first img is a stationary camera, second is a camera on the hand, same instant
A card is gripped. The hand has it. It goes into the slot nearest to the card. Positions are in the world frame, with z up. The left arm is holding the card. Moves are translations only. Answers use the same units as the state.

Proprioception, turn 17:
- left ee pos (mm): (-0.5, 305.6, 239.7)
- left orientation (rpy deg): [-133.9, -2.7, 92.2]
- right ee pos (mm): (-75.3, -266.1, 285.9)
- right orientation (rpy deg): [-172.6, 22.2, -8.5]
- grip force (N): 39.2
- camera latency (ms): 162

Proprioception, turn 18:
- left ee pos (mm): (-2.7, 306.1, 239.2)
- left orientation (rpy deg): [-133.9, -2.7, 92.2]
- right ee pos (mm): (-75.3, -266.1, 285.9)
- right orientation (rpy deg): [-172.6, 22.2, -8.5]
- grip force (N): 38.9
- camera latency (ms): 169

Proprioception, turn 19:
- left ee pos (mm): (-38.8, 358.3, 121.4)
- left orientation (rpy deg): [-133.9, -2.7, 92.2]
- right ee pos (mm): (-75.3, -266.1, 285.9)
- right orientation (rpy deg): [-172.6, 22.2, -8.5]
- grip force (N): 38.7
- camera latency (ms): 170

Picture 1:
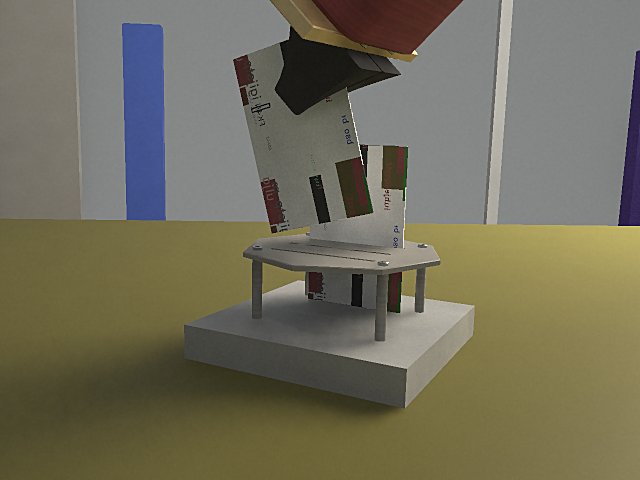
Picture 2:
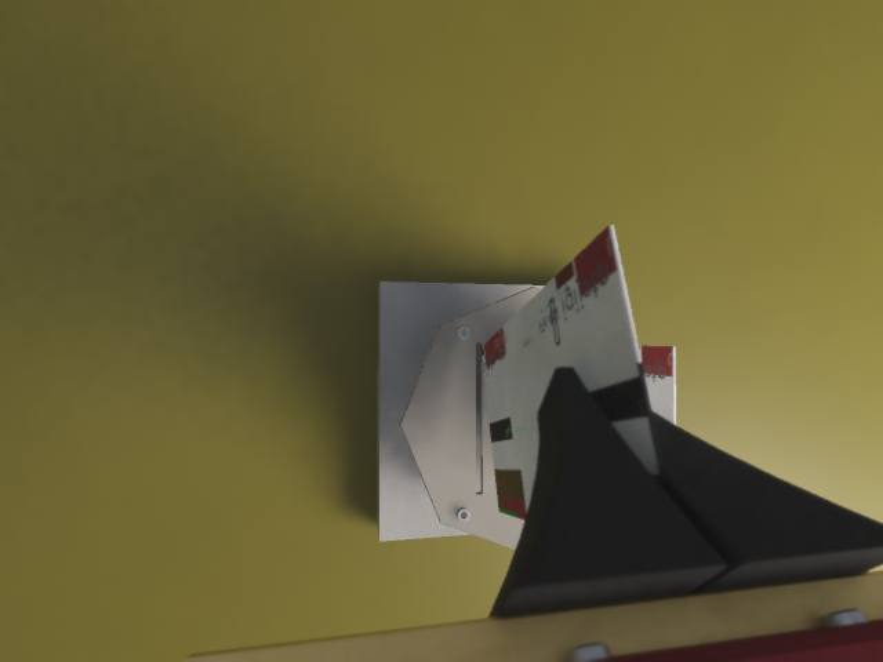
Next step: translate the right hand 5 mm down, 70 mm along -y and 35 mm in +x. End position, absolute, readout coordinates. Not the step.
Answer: (-40.3, -336.1, 280.9)

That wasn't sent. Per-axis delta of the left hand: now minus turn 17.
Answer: (-38.3, 52.7, -118.3)
